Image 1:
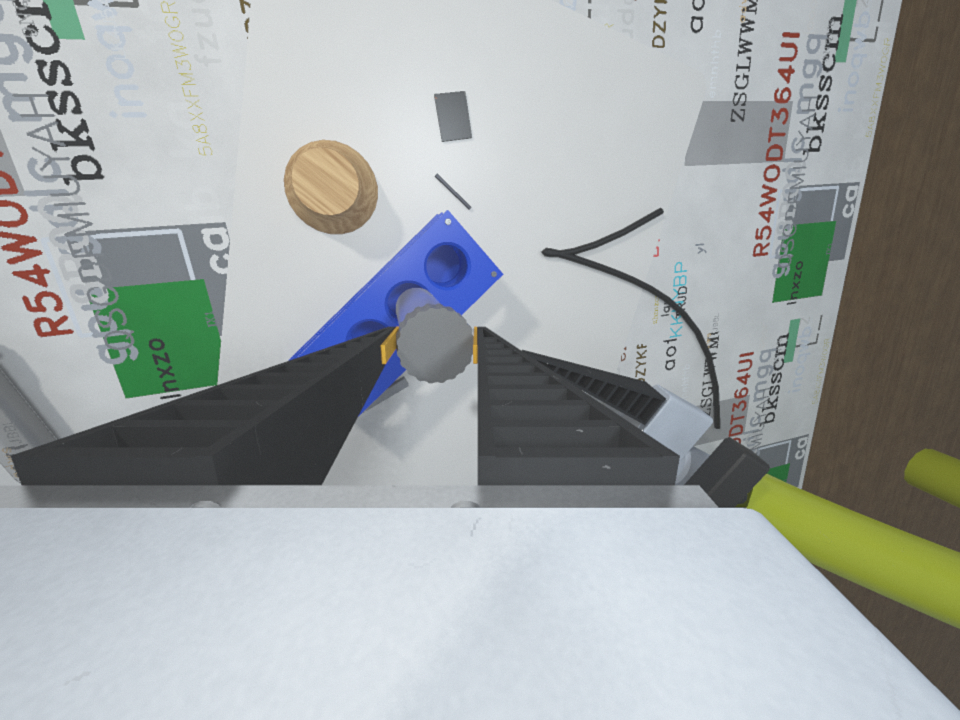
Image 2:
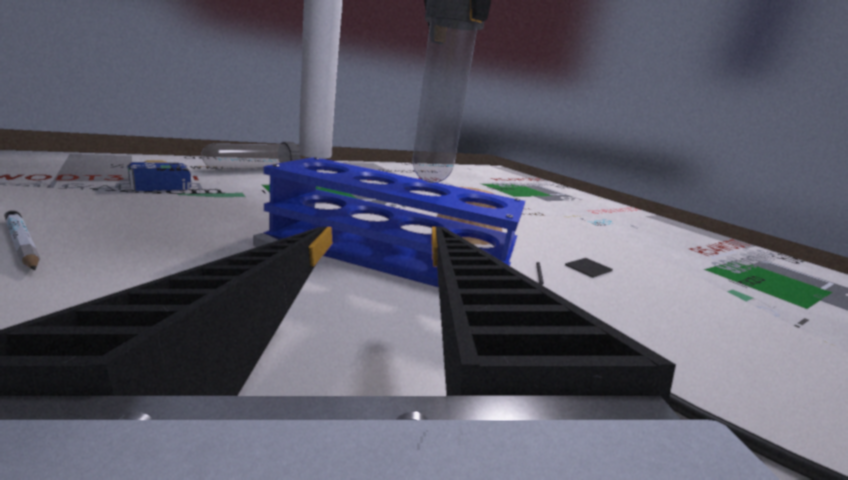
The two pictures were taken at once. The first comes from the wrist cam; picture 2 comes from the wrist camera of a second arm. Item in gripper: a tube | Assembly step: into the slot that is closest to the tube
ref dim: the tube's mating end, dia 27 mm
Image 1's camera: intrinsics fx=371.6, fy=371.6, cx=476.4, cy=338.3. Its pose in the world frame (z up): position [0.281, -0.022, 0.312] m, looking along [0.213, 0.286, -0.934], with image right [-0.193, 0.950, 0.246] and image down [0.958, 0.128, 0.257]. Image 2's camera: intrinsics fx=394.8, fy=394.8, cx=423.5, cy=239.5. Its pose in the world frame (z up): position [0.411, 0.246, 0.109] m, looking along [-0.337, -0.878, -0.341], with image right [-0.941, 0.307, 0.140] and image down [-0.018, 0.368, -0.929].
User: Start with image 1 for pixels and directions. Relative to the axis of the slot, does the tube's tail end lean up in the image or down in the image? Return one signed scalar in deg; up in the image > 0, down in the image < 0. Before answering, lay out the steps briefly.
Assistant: Tip at (415, 304)
50 mm back along its center line: (423, 320)
If it were straight, that would be at (423, 320)
The difference has a component of 0.0 px up in the image
At about 1.74 px/mm, that's 0.0 / 1.74 = 0.0 mm
Its tail end leans asin(0.0 / 50) = 0° that way
Answer: 0
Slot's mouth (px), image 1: (409, 304)
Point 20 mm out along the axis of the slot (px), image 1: (411, 309)
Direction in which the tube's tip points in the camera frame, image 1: [-0.25, -0.26, 0.93]
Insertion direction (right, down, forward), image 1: [-0.25, -0.26, 0.93]
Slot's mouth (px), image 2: (426, 188)
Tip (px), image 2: (430, 182)
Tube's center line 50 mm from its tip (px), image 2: (442, 101)
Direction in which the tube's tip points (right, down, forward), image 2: [-0.14, 0.93, 0.34]
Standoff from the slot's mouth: 5.5 mm
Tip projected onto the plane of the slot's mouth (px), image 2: (429, 190)
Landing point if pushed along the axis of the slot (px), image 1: (414, 303)

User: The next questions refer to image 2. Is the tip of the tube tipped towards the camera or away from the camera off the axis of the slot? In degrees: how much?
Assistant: 0°
